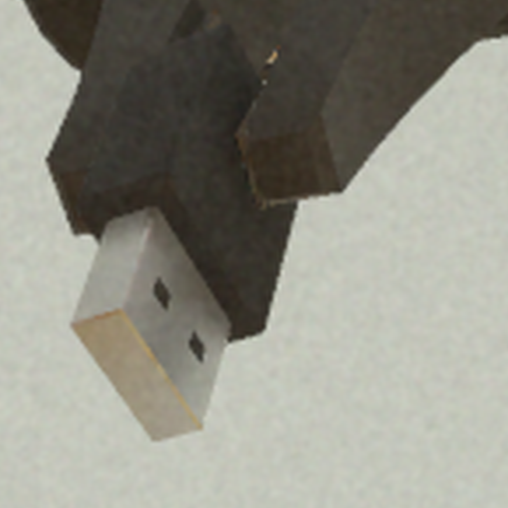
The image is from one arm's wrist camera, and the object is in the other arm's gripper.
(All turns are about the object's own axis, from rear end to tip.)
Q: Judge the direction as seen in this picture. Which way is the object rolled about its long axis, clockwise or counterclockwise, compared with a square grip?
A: counterclockwise
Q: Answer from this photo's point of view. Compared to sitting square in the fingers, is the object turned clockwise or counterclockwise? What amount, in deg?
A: counterclockwise, 9.3°
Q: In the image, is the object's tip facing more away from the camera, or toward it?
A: toward
